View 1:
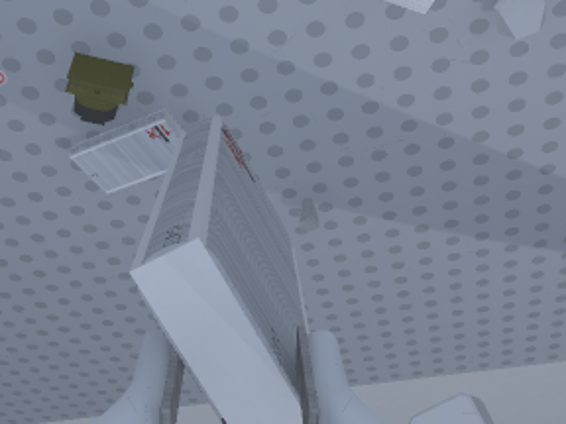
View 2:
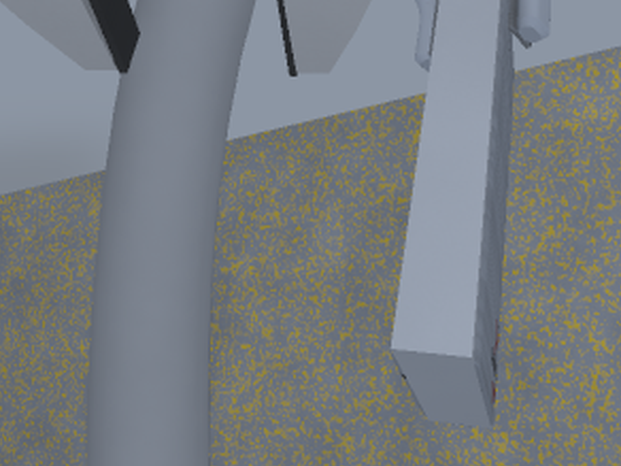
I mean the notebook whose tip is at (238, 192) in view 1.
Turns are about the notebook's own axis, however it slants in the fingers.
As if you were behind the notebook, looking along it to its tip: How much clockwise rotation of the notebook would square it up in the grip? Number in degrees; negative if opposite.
29
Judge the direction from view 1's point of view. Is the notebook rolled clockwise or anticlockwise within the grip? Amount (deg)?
29° anticlockwise
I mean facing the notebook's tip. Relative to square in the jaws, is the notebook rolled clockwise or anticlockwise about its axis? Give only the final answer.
clockwise
